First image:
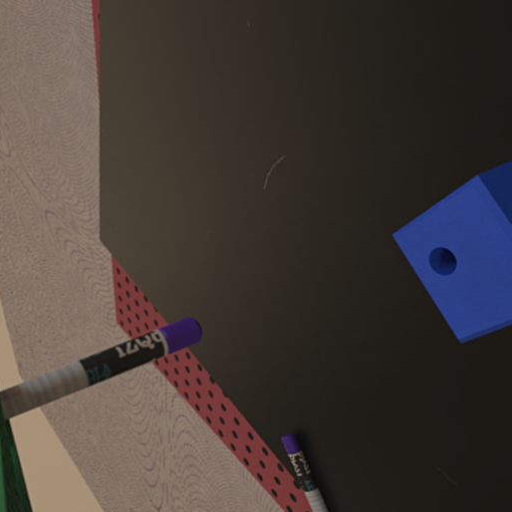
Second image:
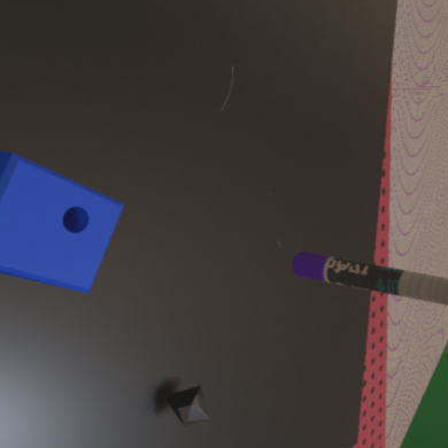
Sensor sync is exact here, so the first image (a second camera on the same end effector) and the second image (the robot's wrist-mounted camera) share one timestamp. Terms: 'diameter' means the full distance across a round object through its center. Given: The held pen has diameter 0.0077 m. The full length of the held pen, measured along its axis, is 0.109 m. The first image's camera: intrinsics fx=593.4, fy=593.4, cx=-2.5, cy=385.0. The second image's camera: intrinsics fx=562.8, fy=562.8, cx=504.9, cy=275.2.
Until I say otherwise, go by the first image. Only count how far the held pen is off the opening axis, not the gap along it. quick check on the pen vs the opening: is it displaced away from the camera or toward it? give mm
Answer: away from the camera, 2.9 mm
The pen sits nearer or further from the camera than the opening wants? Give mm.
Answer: Further, 2.9 mm.
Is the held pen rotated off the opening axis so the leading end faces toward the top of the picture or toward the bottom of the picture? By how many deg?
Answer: down, 1 deg
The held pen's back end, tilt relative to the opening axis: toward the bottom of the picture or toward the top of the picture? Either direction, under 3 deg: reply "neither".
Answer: neither
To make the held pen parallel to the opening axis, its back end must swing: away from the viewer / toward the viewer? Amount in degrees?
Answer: toward, 1 deg
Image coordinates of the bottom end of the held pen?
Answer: (196, 328)
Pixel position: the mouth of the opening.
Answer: (442, 261)
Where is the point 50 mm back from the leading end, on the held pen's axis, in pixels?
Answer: (29, 395)
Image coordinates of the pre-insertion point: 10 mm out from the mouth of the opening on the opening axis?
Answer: (413, 274)
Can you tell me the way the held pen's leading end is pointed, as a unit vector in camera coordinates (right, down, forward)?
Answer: [0.93, -0.37, 0.10]
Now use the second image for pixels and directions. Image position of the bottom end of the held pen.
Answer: (298, 263)
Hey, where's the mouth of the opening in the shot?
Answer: (76, 219)
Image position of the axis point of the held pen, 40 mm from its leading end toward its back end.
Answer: (421, 286)
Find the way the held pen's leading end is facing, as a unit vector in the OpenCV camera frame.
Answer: [-0.96, -0.17, 0.21]
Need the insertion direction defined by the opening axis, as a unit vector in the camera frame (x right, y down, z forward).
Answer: [-0.96, -0.17, 0.23]
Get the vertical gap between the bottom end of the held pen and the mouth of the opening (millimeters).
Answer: 73.2 mm
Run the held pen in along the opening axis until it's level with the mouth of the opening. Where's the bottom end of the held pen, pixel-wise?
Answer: (106, 226)
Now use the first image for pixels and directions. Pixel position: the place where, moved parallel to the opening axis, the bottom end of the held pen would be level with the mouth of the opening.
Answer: (418, 233)
